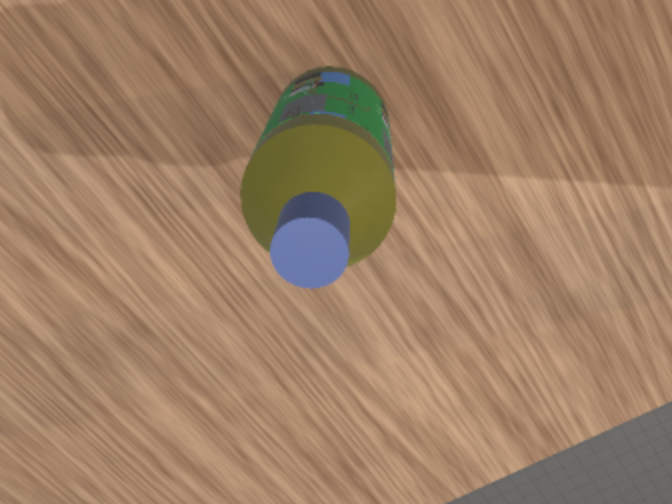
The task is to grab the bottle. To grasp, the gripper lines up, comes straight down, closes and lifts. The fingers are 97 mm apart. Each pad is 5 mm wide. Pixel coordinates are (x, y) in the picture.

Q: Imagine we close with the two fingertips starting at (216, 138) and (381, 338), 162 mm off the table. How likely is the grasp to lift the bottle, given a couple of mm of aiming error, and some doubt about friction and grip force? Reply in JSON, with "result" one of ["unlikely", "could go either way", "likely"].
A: {"result": "likely"}
